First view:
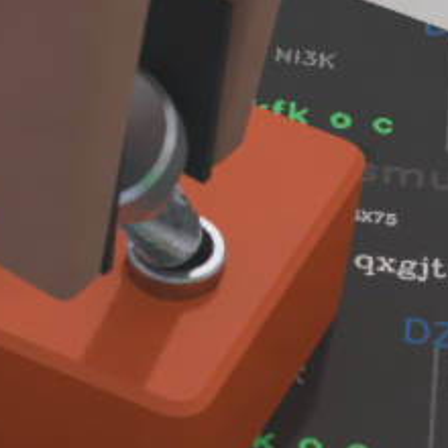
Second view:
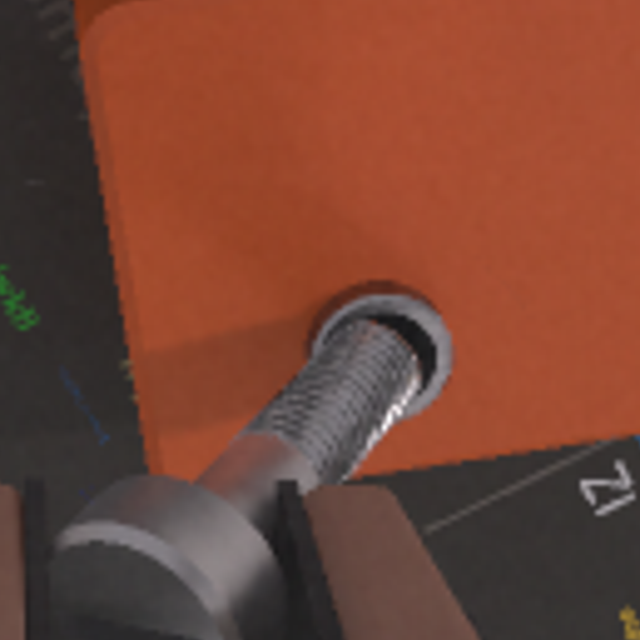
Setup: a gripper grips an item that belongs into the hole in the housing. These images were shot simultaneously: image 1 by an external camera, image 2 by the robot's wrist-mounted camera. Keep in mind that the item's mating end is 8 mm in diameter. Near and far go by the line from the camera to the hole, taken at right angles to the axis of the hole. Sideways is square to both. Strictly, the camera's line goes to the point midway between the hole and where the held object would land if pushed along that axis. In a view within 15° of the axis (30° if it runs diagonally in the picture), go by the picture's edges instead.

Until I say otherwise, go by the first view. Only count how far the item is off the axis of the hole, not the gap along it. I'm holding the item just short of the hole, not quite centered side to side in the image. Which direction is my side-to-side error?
Leftward.
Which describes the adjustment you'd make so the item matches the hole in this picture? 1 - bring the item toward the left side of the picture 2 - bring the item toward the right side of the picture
2
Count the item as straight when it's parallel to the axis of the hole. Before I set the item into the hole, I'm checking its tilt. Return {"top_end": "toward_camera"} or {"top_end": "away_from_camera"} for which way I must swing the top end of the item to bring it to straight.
{"top_end": "away_from_camera"}
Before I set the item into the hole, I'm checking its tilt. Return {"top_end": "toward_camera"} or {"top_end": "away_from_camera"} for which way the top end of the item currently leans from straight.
{"top_end": "toward_camera"}
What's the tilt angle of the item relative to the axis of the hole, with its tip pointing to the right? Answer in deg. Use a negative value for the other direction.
12
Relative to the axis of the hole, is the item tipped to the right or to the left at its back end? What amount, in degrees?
left, 12°
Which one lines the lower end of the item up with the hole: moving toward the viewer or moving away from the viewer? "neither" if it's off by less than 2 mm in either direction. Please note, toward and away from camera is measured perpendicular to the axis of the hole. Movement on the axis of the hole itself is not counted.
neither
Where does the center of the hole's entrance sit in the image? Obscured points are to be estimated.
(177, 244)
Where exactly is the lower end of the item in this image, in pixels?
(168, 234)
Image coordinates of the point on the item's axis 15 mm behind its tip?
(143, 197)
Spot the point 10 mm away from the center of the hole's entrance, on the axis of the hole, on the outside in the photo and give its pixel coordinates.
(184, 180)
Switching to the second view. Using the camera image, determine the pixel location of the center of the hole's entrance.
(383, 362)
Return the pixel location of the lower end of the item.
(374, 366)
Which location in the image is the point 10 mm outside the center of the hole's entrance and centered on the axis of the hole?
(409, 418)
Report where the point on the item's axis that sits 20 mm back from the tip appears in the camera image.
(263, 489)
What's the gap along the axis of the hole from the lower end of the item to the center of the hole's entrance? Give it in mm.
2.1 mm
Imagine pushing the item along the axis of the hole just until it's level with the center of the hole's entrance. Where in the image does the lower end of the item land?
(369, 354)
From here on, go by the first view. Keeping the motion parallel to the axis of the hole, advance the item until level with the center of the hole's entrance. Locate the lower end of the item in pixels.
(166, 247)
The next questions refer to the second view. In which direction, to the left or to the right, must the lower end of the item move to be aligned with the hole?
right
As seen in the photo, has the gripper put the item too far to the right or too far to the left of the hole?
It has put it too far to the left.
